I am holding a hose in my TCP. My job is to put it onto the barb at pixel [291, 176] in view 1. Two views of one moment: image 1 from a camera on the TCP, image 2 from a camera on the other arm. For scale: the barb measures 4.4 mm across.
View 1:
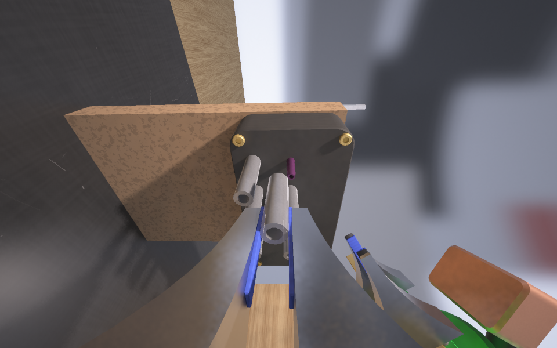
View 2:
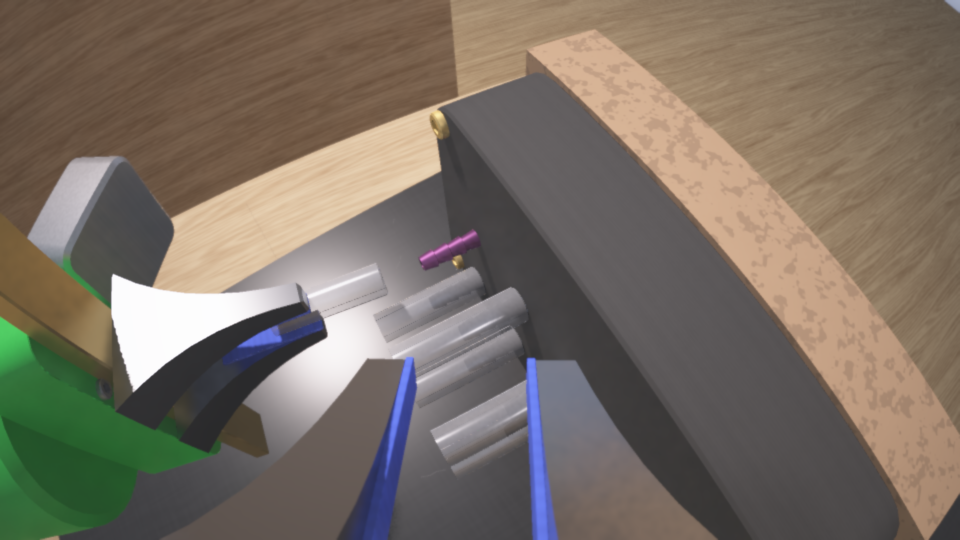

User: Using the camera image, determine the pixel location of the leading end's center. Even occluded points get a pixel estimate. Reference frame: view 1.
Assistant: (278, 181)
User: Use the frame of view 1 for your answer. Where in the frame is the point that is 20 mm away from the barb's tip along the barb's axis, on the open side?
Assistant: (292, 207)
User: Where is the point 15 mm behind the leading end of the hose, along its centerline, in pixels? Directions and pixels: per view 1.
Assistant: (276, 203)
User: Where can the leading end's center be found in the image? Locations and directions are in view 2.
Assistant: (382, 278)
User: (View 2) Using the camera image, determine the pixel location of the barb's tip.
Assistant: (421, 264)
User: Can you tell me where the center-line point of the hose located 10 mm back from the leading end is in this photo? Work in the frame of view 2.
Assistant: (343, 293)
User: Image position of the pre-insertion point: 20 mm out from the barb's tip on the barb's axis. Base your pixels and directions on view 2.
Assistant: (341, 302)
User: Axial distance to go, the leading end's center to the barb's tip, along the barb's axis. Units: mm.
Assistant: 9.0 mm
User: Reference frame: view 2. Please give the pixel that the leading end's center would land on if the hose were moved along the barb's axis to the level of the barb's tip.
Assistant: (416, 262)
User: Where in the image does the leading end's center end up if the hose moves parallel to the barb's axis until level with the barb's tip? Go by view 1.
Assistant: (279, 169)
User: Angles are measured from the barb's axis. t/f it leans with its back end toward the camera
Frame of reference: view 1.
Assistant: true
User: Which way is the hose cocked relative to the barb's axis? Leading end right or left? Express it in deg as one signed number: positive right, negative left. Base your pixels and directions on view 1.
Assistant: 1
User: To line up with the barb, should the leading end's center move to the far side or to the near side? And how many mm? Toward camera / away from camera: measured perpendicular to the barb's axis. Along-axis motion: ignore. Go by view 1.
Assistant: 4.4 mm to the far side
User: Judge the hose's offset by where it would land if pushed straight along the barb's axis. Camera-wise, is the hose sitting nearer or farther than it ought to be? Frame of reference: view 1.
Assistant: nearer
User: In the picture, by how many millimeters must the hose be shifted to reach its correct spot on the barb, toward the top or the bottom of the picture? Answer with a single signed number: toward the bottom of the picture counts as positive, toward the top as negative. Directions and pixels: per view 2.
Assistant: +0.8 mm
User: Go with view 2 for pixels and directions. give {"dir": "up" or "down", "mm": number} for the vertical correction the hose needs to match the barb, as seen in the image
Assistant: {"dir": "down", "mm": 0.8}
